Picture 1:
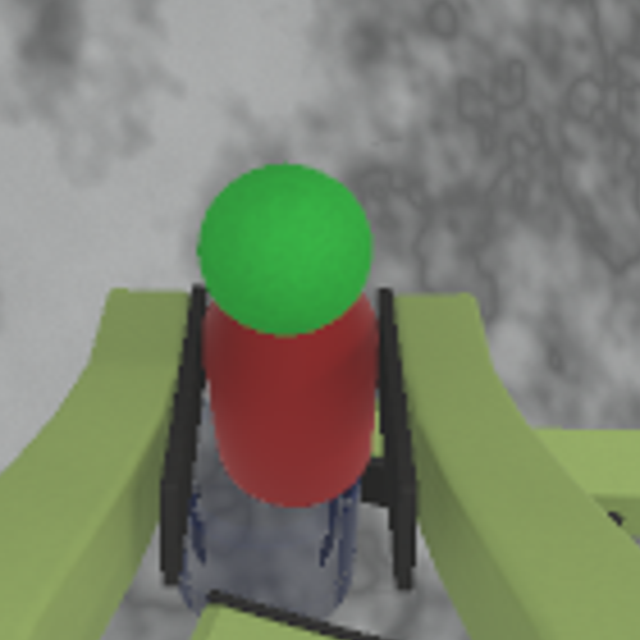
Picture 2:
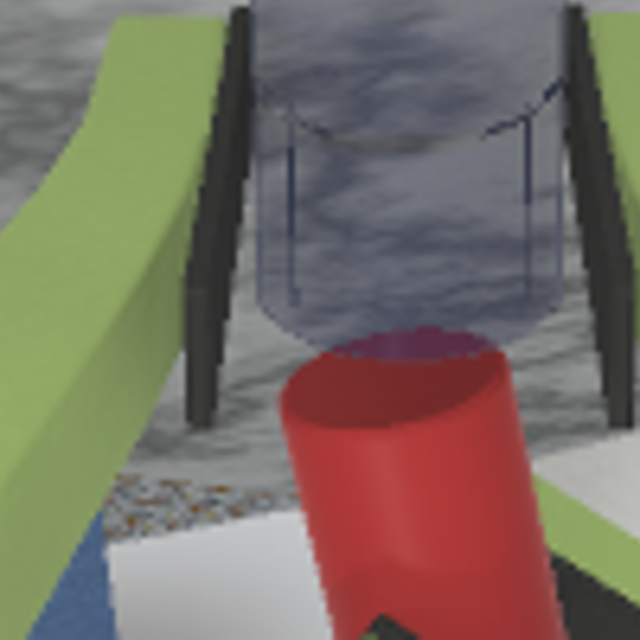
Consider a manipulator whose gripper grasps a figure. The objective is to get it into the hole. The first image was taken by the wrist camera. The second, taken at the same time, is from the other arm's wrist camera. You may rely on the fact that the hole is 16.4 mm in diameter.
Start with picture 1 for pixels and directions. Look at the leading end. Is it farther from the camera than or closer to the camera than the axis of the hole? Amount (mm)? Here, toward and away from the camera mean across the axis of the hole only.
Farther, 0.2 mm
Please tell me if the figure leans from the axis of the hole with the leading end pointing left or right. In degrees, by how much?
Right, 2 deg
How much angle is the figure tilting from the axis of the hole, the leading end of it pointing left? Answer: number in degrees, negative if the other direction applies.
-2
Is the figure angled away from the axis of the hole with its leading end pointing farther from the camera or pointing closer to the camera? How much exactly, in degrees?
Farther, 10 deg
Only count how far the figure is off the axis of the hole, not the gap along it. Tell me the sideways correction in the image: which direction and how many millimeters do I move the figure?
Left, 3.4 mm
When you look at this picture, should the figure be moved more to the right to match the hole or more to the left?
left
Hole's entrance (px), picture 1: [262, 463]
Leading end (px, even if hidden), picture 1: [295, 437]
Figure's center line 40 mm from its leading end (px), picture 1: [285, 262]
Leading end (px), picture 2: [391, 377]
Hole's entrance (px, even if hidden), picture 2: [409, 294]
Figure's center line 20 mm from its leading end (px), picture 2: [443, 609]
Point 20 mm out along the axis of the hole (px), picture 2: [411, 530]
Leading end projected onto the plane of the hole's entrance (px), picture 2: [391, 314]
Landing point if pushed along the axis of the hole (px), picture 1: [294, 462]
